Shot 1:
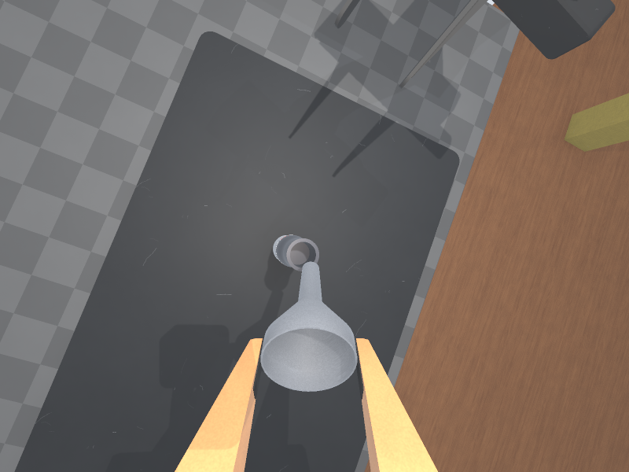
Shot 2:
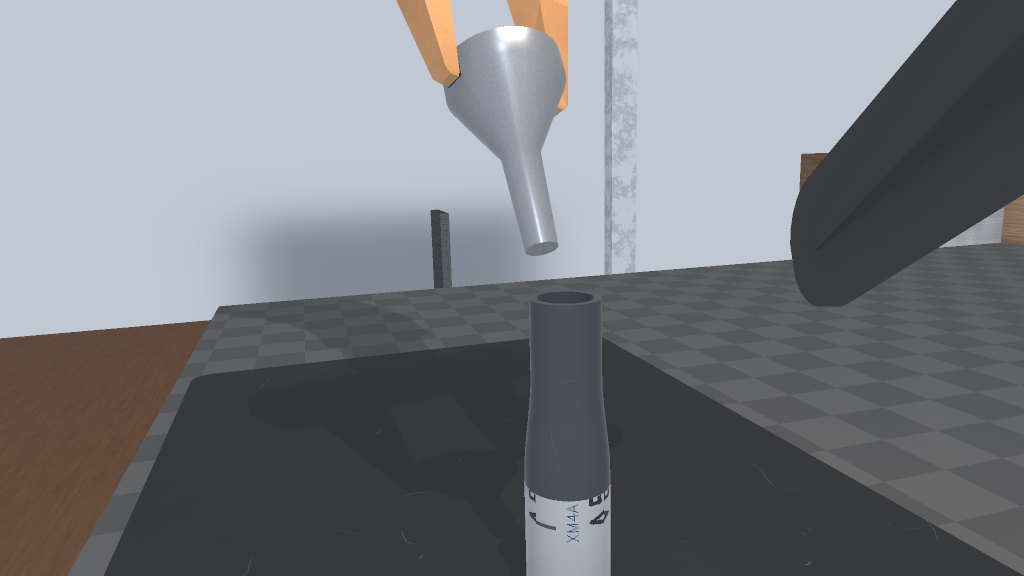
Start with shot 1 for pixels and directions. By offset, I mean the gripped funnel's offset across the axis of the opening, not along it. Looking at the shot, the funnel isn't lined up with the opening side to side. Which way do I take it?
Left
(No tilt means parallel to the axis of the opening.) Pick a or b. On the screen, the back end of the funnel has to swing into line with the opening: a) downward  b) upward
b
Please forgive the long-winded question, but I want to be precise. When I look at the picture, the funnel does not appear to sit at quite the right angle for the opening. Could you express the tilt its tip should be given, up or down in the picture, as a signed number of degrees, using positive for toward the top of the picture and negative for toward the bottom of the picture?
-29°
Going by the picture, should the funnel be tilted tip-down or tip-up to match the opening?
tip-down
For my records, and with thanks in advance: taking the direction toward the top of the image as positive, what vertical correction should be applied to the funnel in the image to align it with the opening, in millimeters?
+8.1 mm
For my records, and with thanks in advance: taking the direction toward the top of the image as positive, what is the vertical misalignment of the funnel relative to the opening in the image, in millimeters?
-8.1 mm
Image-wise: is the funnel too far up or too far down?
Too far down
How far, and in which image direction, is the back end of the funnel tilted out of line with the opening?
10° to the left
